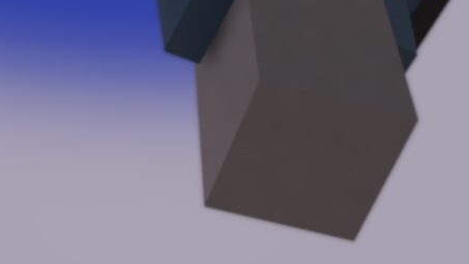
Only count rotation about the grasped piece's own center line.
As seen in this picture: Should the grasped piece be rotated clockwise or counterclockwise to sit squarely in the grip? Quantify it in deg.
clockwise, 6°

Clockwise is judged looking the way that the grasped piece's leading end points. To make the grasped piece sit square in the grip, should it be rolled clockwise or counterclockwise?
counterclockwise

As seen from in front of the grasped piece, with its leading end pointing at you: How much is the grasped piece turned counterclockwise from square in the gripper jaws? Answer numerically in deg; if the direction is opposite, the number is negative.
6

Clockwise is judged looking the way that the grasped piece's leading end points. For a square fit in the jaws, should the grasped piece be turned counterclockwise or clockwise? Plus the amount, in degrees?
counterclockwise, 6°

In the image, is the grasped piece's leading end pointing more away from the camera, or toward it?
toward
